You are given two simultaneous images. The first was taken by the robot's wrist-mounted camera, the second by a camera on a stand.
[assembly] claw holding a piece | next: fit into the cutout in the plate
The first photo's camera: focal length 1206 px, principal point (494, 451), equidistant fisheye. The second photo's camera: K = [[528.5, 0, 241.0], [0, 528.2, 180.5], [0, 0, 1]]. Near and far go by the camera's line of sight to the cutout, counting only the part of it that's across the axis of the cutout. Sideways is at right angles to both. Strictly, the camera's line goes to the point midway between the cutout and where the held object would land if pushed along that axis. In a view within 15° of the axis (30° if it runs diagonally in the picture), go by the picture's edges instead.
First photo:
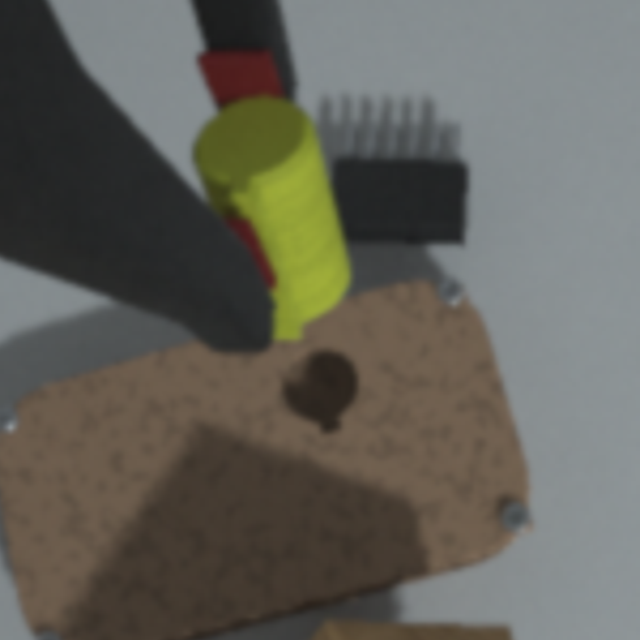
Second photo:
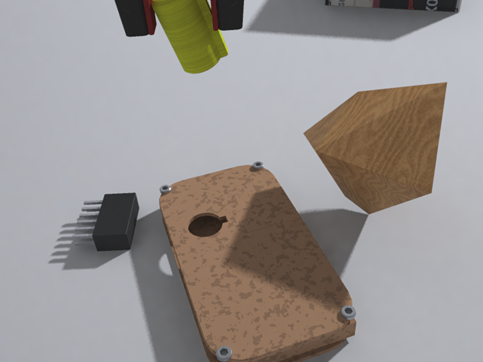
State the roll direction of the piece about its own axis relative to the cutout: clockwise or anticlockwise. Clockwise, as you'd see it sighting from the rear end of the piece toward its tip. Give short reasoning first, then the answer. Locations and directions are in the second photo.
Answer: Across its tip, its midline runs from (183, 69) to (223, 55)
Matched to the cutout, that would run from (184, 72) to (222, 52)
So it's rolled about 17° clockwise
=> clockwise
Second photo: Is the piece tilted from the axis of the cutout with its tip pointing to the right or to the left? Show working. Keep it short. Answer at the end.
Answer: Tip at (203, 62)
20 mm back along its center line: (182, 18)
If it were straight, that would be at (197, 14)
The difference has a component of 15.3 px to the left
At about 2.65 px/mm, that's 15.3 / 2.65 = 5.8 mm
Its rear end leans asin(5.8 / 20) = 17° that way, so its tip points to the right
=> right
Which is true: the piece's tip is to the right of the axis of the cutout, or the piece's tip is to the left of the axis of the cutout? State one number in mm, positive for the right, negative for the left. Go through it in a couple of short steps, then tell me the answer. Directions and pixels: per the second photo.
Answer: Tip at (203, 62), cutout at (205, 224)
Gap along the axis ≈ 81.8 mm
Pushed straight in, it lands at (220, 212)
Its miss has a component of 16.7 px to the right
Scale that way ≈ 2.03 px/mm
Offset = 16.7 / 2.03 = 8.2 mm
=> 8.2
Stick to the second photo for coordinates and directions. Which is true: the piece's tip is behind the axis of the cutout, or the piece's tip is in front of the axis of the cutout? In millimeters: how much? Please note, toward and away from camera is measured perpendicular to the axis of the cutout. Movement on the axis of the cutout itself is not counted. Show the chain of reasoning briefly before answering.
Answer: The second photo: tip at (203, 62), cutout at (205, 224)
The first photo: tip at (296, 282), cutout at (319, 384)
Let g be the gap along the axis, d the offset away from the second photo's camera, and s the offset to the right in the second photo
s ≈ 8.2 mm
In the second photo it looks 64.4 mm out along the axis: 0.73 g + 0.69 d - 0.01 s = 64.4
In the first photo it looks 3.6 mm across the axis (right is positive): 0.92 d - 0.39 s = 3.6
Solving: g = 81.3 mm, d = 7.4 mm
=> behind, 7.4 mm
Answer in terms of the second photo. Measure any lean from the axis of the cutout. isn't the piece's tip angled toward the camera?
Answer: no
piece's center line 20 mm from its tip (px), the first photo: (269, 194)
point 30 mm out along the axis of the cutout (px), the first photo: (298, 341)
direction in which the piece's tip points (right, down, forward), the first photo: [0.06, 0.49, 0.87]
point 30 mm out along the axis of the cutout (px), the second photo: (198, 176)
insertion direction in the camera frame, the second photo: [0.06, 0.77, 0.63]
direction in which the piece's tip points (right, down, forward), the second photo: [0.34, 0.68, 0.65]
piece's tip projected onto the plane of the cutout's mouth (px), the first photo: (354, 418)
